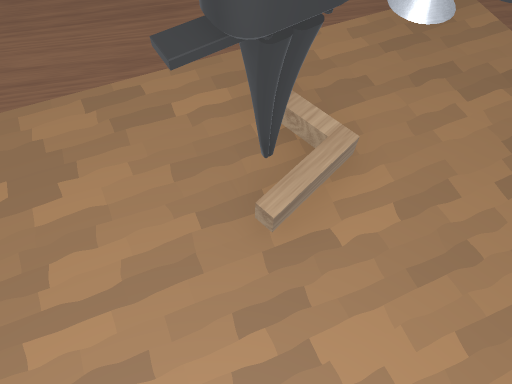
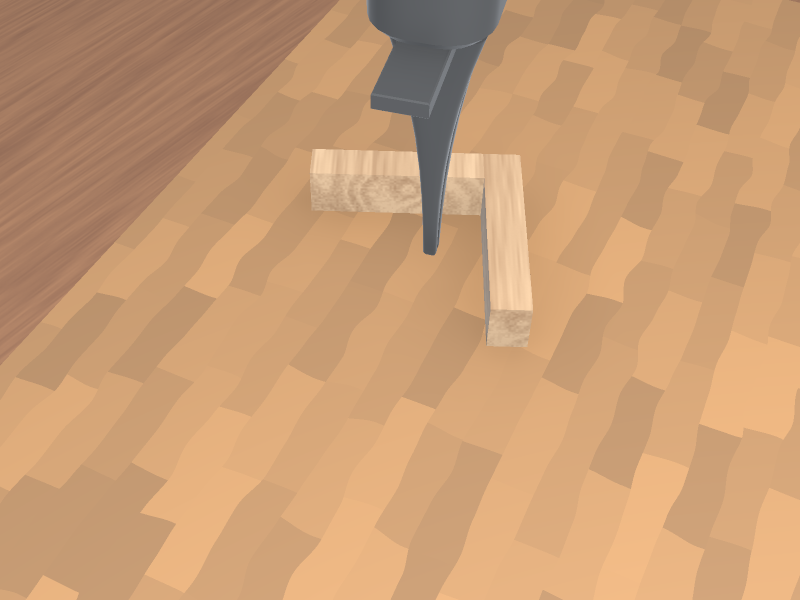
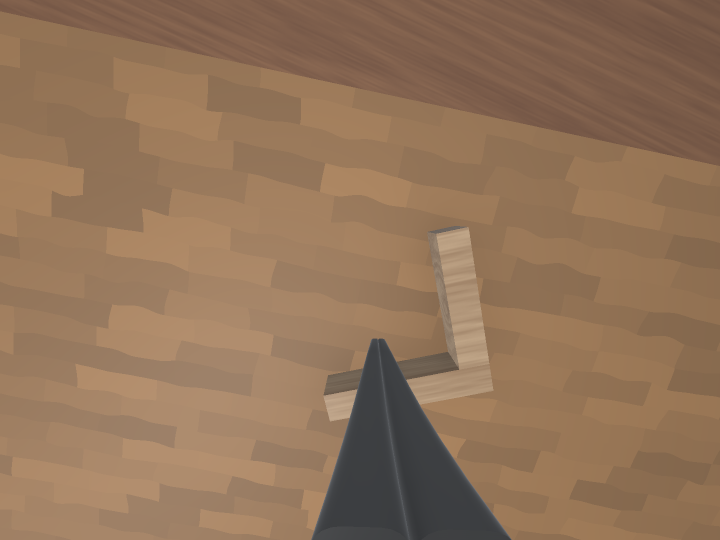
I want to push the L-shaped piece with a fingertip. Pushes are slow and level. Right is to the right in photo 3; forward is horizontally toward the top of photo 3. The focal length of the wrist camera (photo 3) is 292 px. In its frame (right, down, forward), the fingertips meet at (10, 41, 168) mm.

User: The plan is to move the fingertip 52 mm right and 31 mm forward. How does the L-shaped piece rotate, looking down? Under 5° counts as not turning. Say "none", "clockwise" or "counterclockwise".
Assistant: clockwise
